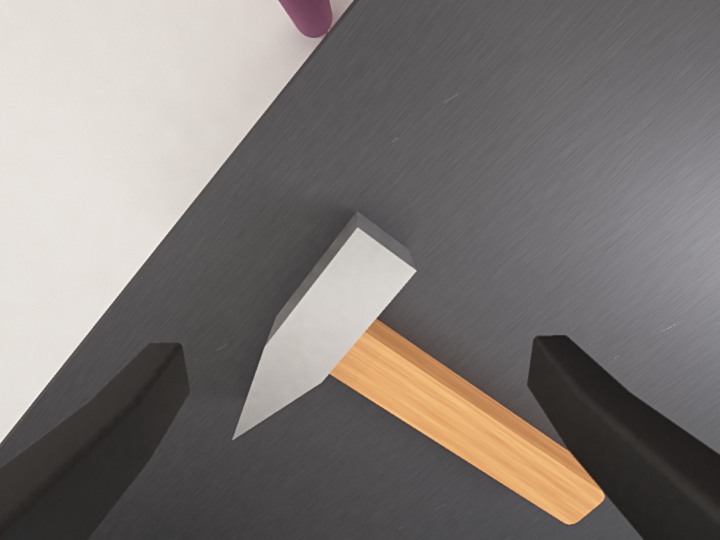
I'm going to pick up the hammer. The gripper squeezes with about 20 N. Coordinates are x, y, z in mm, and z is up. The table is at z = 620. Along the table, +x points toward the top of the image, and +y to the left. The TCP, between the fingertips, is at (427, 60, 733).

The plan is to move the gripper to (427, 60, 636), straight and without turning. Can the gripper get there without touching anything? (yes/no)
yes
